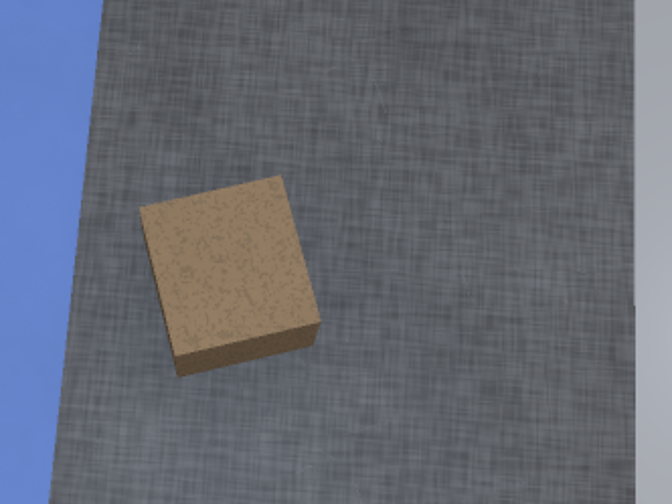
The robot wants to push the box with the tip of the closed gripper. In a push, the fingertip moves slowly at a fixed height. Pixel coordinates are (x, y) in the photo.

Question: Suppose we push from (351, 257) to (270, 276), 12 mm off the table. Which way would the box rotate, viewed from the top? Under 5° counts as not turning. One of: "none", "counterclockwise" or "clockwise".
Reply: none
